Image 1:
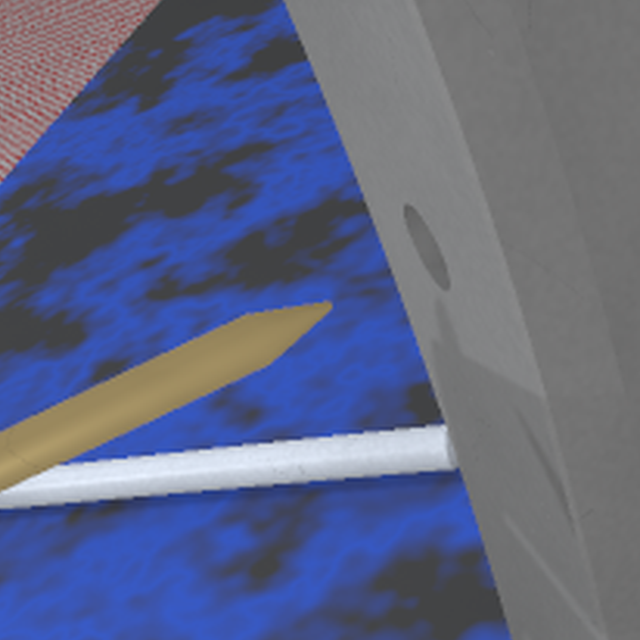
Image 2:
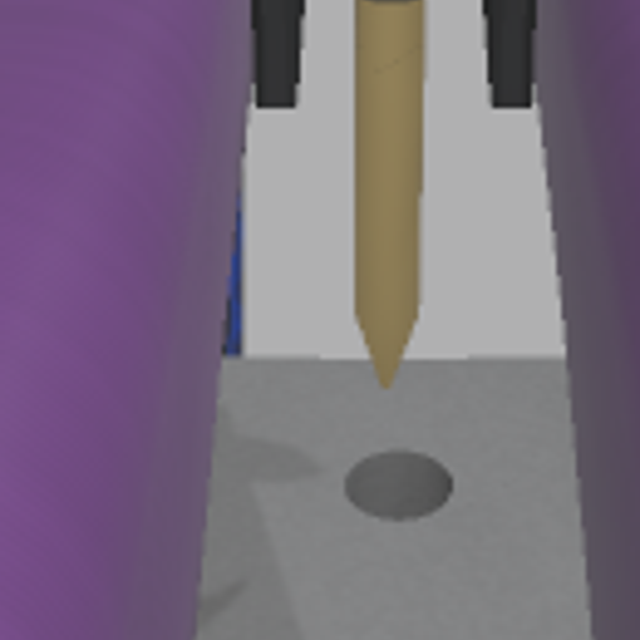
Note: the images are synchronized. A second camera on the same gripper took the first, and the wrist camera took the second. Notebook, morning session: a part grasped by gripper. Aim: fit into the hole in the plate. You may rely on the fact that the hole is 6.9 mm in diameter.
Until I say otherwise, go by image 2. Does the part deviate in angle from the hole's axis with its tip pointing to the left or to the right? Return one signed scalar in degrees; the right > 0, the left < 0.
-1
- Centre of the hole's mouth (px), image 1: [426, 247]
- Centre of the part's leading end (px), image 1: [331, 304]
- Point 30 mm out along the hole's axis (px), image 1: [57, 427]
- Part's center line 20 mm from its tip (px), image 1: [82, 422]
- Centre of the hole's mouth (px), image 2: [398, 485]
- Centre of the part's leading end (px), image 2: [385, 386]
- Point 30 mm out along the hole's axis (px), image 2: [399, 91]
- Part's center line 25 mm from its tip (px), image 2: [390, 42]
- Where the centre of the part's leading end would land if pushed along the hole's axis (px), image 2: [386, 484]
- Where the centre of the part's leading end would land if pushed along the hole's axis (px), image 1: [429, 256]
